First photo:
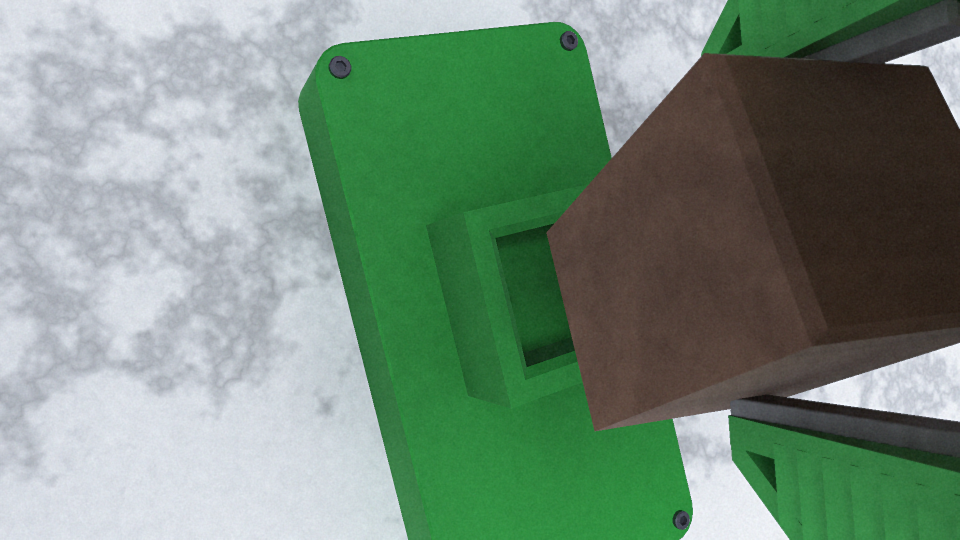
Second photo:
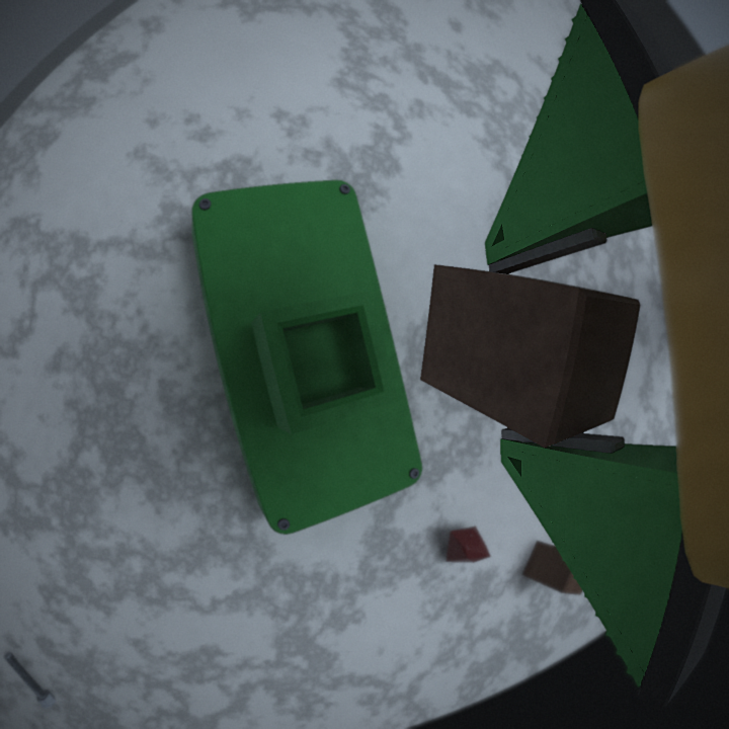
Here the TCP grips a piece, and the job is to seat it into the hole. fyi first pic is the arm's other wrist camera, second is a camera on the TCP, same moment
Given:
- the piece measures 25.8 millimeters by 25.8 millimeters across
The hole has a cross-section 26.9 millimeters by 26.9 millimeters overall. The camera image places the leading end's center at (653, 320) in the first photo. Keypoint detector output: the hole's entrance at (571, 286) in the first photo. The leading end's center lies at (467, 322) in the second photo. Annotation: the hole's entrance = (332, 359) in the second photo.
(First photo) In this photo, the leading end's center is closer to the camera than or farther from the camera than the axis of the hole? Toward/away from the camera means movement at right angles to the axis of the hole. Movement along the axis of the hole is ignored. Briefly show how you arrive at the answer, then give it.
The first photo: leading end at (653, 320), hole at (571, 286)
The second photo: leading end at (467, 322), hole at (332, 359)
Let g be the gap along the axis, d the offset away from the first photo's camera, and s the offset downward in the first photo
s ≈ 5.8 mm
In the first photo it looks 10.4 mm out along the axis: 0.53 g + 0.85 d - 0.03 s = 10.4
In the second photo it looks 32.7 mm out along the axis: 0.34 g - 0.93 d + 0.15 s = 32.7
Solving: g = 47.2 mm, d = -17.0 mm
So: closer

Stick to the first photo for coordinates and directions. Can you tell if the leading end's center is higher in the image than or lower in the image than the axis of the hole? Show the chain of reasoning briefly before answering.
Leading end at (653, 320), hole at (571, 286)
Gap along the axis ≈ 47.6 mm
Pushed straight in, it lands at (497, 317)
Its miss has a component of 28.9 px down in the image
Scale that way ≈ 4.97 px/mm
Offset = 28.9 / 4.97 = 5.8 mm
So: lower

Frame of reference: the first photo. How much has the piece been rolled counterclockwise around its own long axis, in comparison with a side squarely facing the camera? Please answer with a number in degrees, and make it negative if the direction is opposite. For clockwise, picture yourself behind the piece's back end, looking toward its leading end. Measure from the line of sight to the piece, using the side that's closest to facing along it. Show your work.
Across its leading end, its midline runs from (630, 238) to (679, 410)
Square to the camera, that would run from (604, 244) to (706, 399)
So it's rolled about 21° clockwise
So: -21

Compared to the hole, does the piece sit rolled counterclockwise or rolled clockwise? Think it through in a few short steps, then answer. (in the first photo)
Across its leading end, its midline runs from (630, 238) to (679, 410)
Matched to the hole, that would run from (616, 240) to (694, 405)
So it's rolled about 11° clockwise
So: clockwise

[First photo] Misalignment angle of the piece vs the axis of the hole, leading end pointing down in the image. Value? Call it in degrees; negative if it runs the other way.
19

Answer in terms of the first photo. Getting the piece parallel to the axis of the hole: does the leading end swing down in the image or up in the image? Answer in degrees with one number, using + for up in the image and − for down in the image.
19

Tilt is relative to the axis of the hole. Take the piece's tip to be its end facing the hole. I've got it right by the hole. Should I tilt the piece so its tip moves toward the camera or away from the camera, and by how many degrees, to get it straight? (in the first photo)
Tip toward the camera, 5°

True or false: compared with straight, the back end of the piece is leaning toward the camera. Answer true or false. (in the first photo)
true
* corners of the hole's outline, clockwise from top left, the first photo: (499, 237), (608, 210), (637, 331), (531, 368)
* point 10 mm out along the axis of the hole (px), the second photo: (343, 357)
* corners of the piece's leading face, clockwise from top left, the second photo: (434, 268), (506, 277), (492, 367), (421, 374)
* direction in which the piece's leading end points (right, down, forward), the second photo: [-0.48, -0.28, 0.84]
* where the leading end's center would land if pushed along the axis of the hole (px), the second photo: (379, 341)
